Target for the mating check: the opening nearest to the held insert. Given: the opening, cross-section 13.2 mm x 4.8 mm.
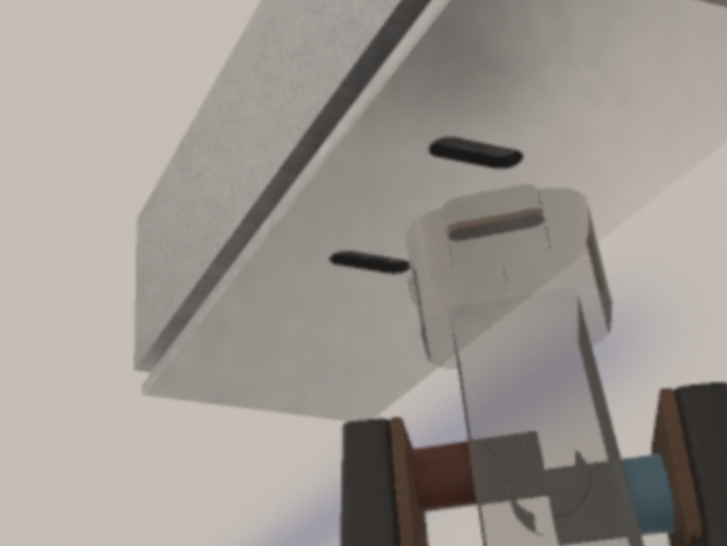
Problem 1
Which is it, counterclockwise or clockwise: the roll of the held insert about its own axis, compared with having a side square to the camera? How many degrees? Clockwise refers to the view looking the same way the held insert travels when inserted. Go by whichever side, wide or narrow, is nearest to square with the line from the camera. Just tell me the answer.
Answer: clockwise, 2°
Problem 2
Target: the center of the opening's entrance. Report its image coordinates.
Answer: (476,153)
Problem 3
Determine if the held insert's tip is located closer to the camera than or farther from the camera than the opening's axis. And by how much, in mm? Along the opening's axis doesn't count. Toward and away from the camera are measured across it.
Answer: closer, 2 mm
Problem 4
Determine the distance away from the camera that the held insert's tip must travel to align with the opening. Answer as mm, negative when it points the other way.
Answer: 2
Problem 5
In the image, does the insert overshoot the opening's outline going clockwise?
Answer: No.
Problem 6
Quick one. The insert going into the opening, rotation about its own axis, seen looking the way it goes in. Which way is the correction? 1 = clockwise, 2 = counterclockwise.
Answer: 1
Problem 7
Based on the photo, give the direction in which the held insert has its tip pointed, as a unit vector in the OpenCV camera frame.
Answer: [-0.05, -0.88, 0.47]
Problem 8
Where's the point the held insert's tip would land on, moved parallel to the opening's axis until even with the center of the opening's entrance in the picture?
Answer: (481,144)
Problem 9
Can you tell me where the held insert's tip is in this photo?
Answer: (489,197)
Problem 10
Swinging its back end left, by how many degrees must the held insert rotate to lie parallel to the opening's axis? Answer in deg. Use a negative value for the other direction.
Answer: 3
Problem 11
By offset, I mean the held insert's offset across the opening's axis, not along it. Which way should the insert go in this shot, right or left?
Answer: It should go left.
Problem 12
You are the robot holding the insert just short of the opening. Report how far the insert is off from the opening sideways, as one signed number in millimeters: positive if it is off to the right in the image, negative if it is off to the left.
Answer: +1 mm
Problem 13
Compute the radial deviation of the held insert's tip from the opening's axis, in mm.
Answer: 2 mm
